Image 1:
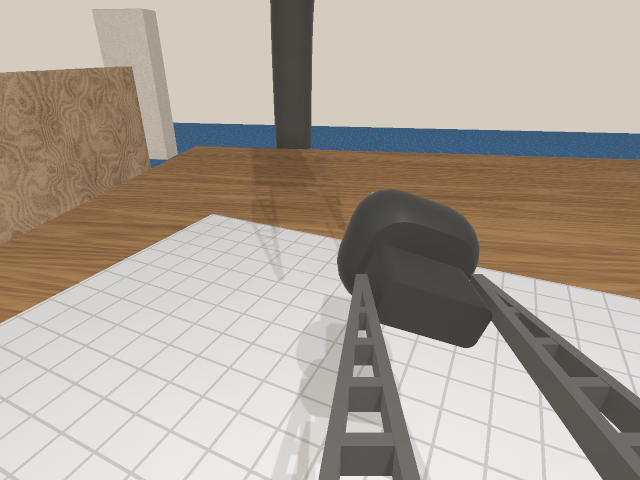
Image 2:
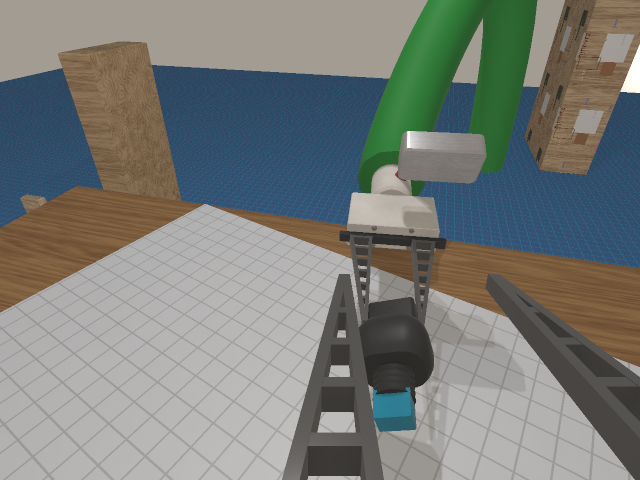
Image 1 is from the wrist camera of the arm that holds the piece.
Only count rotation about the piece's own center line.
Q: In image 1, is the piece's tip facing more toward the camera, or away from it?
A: Away
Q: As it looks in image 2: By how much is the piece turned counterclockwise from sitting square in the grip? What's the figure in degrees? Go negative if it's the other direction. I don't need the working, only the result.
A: 19
